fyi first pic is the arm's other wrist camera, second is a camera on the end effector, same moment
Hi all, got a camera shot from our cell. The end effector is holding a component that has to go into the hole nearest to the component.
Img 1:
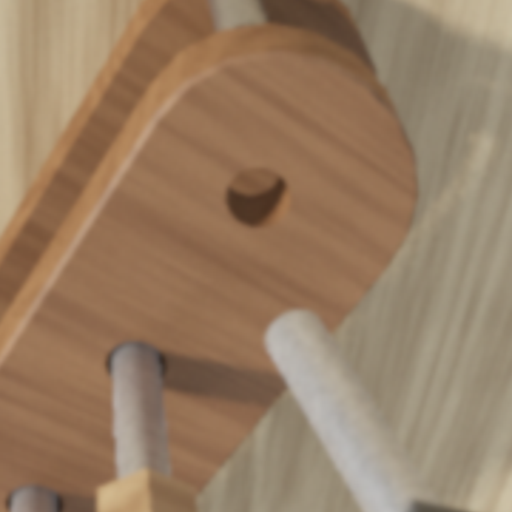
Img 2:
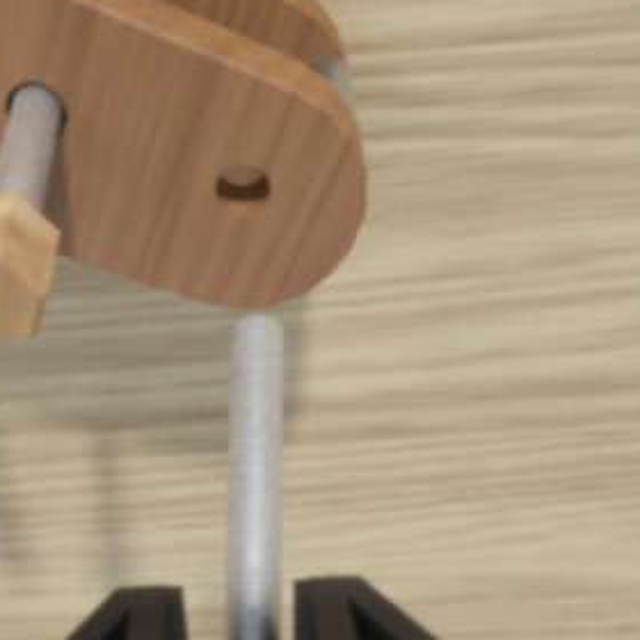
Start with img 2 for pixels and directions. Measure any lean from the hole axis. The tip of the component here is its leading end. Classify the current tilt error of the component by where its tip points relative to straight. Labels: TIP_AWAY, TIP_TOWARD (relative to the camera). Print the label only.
TIP_TOWARD

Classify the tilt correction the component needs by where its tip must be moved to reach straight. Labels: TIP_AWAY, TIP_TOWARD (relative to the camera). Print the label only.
TIP_AWAY

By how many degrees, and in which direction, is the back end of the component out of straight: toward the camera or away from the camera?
15.1°, away from the camera

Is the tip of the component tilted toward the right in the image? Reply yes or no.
yes

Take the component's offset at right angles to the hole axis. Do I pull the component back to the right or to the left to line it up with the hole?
left
